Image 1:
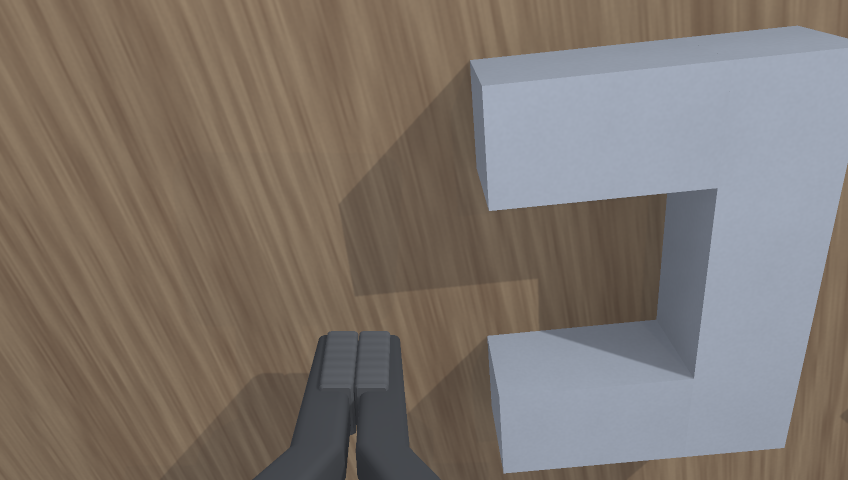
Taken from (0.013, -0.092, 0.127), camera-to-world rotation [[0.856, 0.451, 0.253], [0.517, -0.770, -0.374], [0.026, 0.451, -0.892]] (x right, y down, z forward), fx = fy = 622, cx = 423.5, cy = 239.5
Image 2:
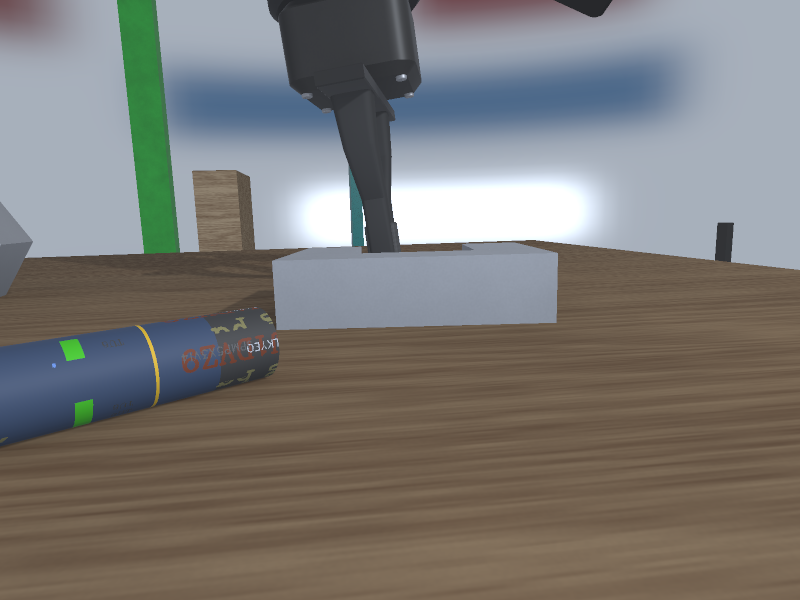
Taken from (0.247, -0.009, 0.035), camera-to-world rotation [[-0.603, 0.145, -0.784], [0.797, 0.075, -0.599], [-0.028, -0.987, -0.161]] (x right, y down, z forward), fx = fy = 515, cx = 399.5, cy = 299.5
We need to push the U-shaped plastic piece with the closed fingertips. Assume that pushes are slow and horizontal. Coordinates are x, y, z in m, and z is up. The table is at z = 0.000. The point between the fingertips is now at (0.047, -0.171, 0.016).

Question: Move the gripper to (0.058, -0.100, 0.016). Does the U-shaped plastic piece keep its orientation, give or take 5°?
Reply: No

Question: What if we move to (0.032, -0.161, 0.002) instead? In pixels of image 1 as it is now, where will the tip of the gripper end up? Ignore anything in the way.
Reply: (329, 262)

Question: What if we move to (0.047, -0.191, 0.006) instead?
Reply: (322, 389)

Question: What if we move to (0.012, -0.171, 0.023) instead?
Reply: (202, 306)
